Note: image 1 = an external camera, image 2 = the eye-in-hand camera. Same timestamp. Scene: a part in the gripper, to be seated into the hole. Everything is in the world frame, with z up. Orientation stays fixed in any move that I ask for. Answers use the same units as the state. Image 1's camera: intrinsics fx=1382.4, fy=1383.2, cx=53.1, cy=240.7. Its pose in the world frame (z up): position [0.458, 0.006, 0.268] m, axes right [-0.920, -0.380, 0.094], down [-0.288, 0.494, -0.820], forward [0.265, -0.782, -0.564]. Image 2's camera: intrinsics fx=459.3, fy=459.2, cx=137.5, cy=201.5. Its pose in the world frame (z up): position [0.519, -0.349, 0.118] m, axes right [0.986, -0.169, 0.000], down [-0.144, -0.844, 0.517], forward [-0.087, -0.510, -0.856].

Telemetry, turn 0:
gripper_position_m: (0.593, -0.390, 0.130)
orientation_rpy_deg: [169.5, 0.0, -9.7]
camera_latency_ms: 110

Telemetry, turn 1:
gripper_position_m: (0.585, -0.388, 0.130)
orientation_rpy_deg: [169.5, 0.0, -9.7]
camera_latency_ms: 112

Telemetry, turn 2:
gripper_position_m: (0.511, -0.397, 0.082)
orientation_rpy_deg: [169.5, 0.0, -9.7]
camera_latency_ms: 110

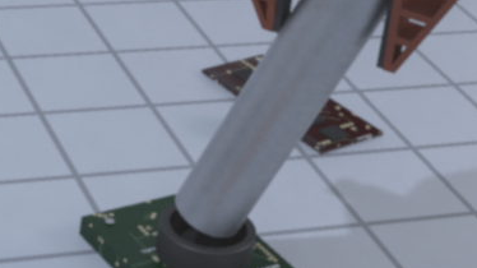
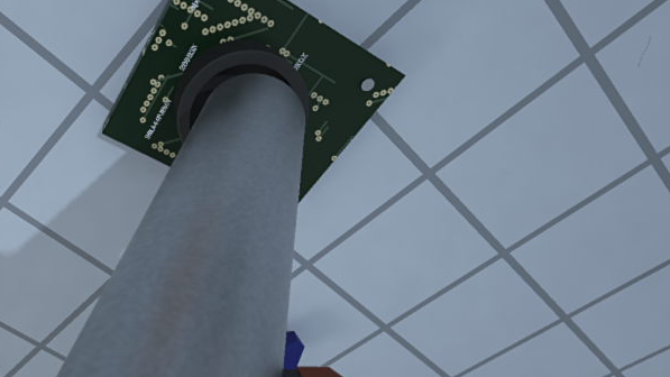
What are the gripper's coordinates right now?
(0.511, -0.397, 0.082)
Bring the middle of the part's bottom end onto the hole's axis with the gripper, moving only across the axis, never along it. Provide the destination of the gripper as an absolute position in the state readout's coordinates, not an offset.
(0.510, -0.398, 0.082)
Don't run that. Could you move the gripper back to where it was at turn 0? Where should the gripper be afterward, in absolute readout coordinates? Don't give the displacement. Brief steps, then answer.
Now at (0.511, -0.397, 0.082)
Move by (0.082, 0.007, 0.048)
x: 0.511 + 0.082 = 0.593
y: -0.397 + 0.007 = -0.390
z: 0.082 + 0.048 = 0.130
So: (0.593, -0.390, 0.130)
